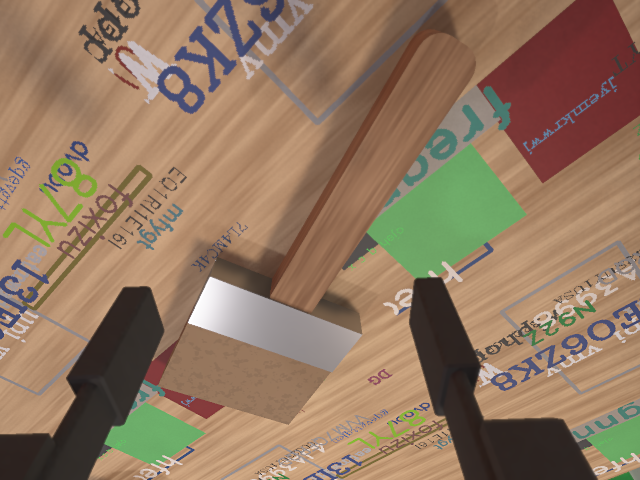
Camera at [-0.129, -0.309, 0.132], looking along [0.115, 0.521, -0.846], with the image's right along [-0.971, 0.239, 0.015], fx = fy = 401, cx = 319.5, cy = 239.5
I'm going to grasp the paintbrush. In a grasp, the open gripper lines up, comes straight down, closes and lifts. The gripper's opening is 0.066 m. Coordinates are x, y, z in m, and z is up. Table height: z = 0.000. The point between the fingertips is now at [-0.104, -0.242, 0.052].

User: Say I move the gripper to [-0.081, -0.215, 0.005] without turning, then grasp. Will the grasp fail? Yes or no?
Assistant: No

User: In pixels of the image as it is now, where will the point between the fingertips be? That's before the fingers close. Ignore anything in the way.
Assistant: [256, 288]

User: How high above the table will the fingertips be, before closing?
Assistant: 0.005 m
